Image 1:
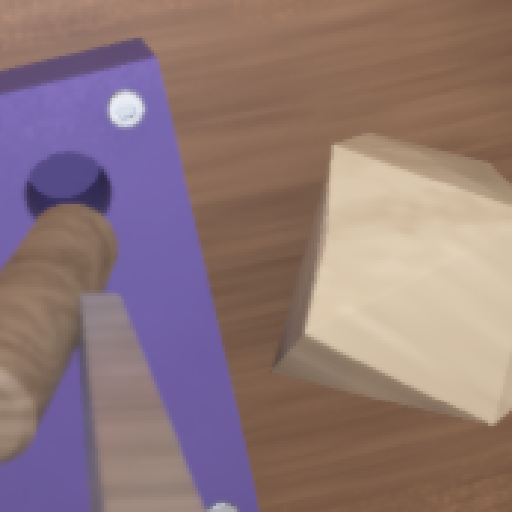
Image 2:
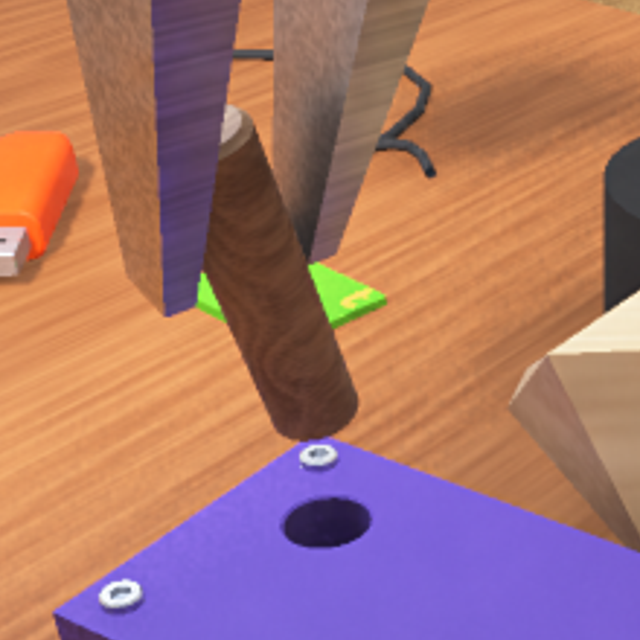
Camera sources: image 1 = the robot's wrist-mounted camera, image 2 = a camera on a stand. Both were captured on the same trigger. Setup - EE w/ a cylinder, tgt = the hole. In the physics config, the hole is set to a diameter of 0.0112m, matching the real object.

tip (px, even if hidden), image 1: (75, 243)
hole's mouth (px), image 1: (68, 195)
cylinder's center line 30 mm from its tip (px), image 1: (8, 357)
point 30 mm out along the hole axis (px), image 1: (82, 269)
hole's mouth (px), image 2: (327, 520)
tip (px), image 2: (317, 414)
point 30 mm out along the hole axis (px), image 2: (298, 316)
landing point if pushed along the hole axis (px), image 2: (333, 525)
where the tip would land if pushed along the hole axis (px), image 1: (67, 204)

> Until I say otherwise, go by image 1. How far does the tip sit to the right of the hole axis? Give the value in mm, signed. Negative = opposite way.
-0.3

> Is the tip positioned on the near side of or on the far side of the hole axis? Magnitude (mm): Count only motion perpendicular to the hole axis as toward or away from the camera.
far side, 1.3 mm

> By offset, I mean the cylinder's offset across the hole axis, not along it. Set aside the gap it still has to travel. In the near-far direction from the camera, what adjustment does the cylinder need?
Move it nearer the camera.

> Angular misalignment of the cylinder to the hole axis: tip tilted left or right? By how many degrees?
right, 15°
